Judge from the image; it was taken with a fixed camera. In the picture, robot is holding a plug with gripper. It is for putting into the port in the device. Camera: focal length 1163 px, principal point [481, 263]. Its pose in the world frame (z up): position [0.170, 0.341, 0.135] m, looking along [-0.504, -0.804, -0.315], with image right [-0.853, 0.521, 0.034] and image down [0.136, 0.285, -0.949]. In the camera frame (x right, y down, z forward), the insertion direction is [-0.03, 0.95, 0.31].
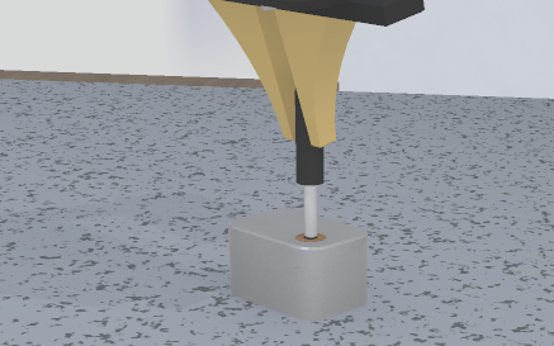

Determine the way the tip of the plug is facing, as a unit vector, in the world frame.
[0.00, 0.00, -1.00]

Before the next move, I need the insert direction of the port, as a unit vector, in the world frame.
[0.00, 0.00, -1.00]

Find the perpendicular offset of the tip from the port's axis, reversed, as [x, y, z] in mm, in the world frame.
[0.1, 0.2, 0.0]

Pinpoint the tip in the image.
[310, 236]

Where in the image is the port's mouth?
[310, 237]

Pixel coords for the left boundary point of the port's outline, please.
[303, 237]

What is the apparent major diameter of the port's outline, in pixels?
14

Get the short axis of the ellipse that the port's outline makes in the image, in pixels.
4

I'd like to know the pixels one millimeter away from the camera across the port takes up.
0.9

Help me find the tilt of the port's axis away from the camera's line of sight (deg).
73

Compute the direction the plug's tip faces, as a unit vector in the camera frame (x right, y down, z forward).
[-0.03, 0.95, 0.31]

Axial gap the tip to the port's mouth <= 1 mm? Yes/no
Yes

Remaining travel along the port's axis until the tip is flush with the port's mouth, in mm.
0.1 mm

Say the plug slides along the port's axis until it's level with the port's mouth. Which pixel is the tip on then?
[310, 237]

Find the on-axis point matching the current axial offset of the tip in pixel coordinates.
[310, 237]

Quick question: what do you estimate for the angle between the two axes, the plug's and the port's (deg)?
0

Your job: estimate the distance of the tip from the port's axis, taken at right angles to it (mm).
0.2
